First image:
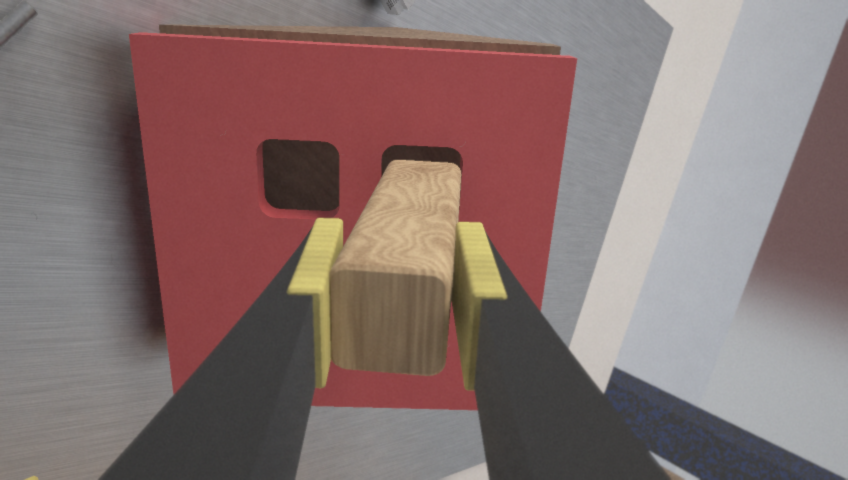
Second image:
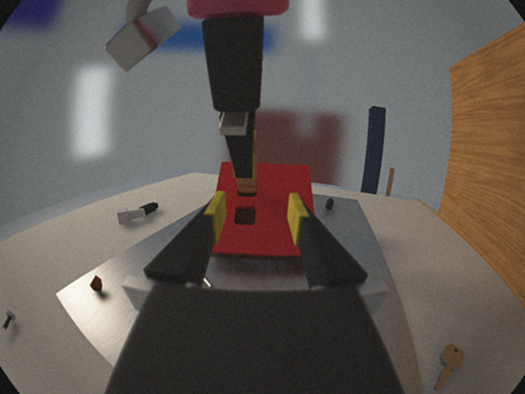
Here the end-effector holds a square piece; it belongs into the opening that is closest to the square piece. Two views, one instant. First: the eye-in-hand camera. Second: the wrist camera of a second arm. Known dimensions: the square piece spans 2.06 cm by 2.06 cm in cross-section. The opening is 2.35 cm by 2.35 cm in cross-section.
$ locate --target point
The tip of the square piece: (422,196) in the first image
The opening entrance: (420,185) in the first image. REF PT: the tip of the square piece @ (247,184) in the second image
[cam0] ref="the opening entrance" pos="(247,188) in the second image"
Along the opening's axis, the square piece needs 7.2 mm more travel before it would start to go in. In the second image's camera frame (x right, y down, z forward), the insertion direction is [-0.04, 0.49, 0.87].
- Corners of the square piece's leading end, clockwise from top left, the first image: (389,161), (459,165), (455,230), (388,226)
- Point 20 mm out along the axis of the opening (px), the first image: (422,208)
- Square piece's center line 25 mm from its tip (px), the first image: (414,227)
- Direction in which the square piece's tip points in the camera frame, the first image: [0.08, -0.37, 0.93]
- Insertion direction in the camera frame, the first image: [-0.03, -0.38, 0.93]
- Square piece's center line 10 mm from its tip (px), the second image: (247,180)
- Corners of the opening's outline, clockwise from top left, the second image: (238,179), (257,180), (256,197), (236,196)
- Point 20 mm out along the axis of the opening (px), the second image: (246,178)
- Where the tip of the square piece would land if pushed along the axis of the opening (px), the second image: (248,188)
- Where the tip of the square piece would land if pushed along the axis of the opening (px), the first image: (422,188)

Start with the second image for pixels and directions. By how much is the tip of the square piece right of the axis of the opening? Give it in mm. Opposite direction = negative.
+1.0

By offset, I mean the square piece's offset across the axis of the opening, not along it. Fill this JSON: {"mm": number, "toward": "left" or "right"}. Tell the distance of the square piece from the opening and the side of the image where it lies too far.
{"mm": 1.0, "toward": "right"}

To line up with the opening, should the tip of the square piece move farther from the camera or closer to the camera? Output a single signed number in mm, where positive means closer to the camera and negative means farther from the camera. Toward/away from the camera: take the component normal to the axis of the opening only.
+0.4

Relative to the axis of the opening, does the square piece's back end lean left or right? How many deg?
1.0 deg left

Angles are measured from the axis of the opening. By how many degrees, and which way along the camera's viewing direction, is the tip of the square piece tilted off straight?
6.3° away from the camera

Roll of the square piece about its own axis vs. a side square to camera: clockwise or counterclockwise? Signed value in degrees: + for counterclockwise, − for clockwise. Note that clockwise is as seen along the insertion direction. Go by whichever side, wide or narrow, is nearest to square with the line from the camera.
-8.6
